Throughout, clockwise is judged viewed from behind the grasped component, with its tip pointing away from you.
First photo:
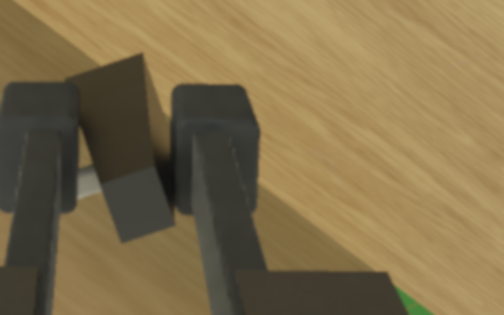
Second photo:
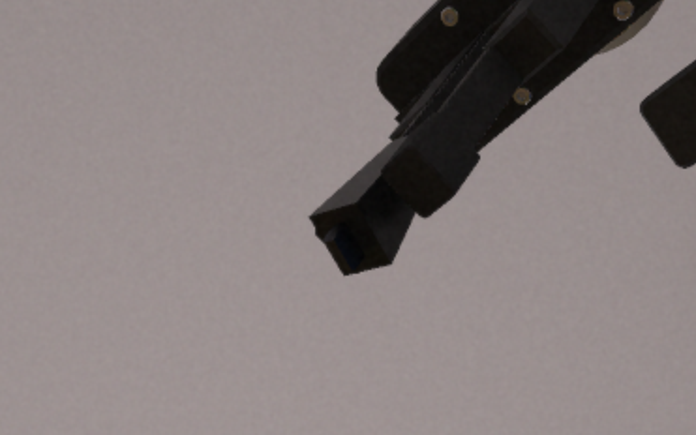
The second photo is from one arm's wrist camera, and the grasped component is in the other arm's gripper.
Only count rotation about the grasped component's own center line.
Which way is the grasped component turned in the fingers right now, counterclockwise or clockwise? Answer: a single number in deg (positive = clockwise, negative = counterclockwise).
-19

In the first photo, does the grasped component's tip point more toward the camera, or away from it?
away

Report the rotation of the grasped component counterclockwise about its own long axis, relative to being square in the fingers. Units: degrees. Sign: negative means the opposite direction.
19
